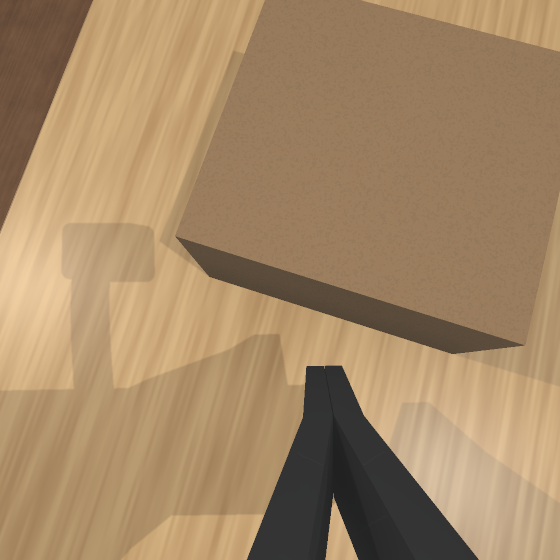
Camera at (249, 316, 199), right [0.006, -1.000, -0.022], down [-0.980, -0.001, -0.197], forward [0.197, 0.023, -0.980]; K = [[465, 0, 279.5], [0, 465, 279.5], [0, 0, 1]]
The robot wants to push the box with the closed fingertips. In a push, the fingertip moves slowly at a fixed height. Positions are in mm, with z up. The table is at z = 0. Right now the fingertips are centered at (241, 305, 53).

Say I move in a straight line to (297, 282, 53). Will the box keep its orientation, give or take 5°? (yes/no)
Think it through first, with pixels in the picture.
The push goes from (324, 401) to (393, 224).
In the picture, it goes mostly up.
The center of mass is at (371, 183). Projected to the push's height, it's at (382, 157).
The push's line passes right of the center of mass.
Pushing up, right of the center of mass, turns it counterclockwise.
Answer: no

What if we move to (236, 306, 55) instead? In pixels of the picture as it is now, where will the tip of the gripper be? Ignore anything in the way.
(322, 418)

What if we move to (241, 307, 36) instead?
(316, 398)

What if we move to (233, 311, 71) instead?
(306, 437)

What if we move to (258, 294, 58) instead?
(361, 344)

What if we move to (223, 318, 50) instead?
(282, 462)

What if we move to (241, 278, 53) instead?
(414, 401)

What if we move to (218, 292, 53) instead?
(371, 484)
